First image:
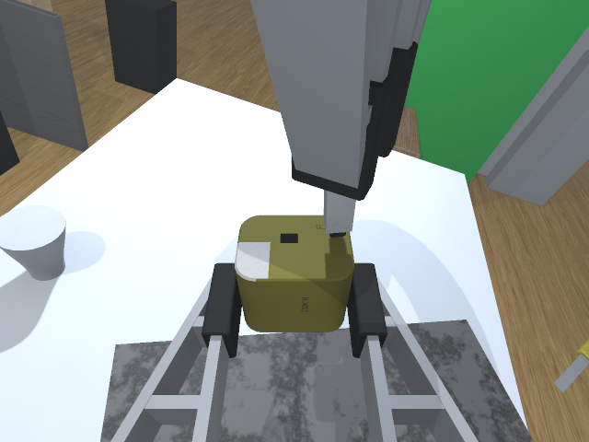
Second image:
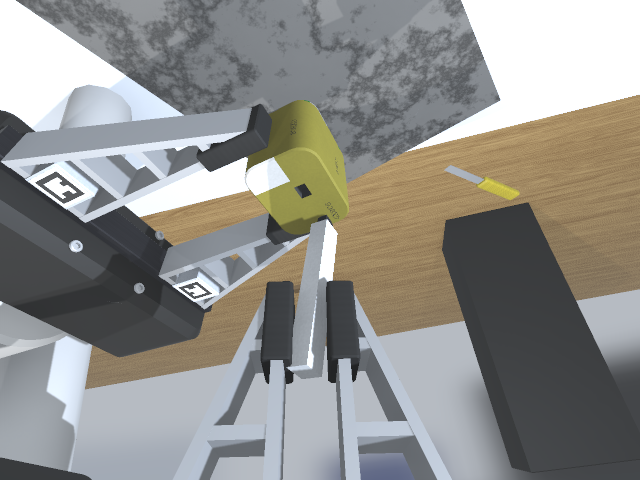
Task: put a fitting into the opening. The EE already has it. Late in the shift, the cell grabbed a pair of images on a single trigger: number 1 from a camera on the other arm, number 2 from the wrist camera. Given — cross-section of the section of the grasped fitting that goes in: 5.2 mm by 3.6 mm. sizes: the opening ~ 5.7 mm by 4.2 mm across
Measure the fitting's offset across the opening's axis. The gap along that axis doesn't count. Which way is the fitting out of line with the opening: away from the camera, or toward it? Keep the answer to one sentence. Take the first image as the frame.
It is out of line away from the camera.
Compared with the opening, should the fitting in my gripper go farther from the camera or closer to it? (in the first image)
It should go closer to the camera.
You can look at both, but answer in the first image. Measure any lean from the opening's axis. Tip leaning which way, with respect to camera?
Away from the camera.
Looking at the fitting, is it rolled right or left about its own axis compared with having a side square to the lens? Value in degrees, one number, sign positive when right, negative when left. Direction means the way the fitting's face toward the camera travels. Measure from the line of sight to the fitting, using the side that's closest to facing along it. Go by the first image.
11.1
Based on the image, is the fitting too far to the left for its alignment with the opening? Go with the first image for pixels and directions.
No
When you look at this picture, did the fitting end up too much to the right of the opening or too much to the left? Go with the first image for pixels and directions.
right
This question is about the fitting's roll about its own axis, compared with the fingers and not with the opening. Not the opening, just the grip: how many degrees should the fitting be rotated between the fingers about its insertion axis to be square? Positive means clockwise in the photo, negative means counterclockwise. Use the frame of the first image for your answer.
30.5°
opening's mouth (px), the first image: [289, 238]
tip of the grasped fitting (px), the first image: [336, 234]
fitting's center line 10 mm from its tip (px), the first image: [338, 214]
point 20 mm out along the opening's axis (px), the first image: [288, 190]
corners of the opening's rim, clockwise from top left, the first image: [280, 233], [297, 233], [298, 242], [280, 242]
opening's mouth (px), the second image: [303, 191]
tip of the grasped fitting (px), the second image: [325, 218]
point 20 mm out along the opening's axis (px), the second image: [302, 232]
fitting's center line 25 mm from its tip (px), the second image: [318, 271]
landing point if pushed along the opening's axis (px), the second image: [325, 217]
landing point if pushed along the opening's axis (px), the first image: [336, 234]
